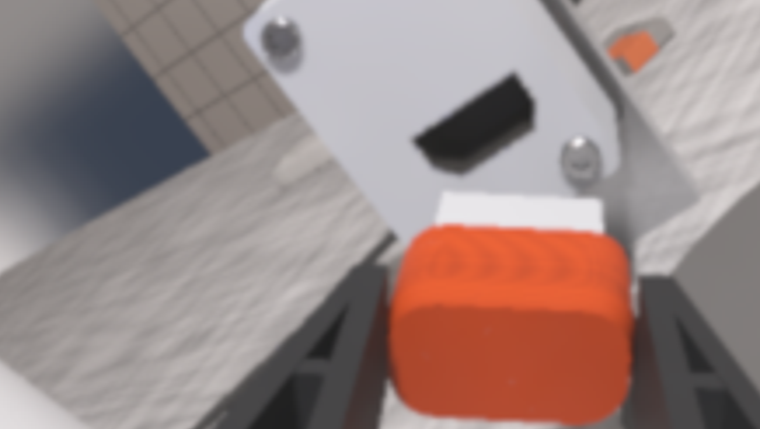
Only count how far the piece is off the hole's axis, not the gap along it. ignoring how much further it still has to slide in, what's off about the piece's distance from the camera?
it's too close
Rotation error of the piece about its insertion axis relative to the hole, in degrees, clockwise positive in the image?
+37
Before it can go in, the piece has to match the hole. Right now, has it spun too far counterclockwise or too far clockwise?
clockwise
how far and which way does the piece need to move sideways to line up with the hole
8.0 mm left
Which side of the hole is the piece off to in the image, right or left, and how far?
Right, 8.0 mm
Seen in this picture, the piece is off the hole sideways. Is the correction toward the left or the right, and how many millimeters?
Toward the left, 8.0 mm
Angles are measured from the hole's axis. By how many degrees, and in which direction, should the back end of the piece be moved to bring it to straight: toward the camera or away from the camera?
2°, away from the camera
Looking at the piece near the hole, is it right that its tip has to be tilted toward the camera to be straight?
Yes
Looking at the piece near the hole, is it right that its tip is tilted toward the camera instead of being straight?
No
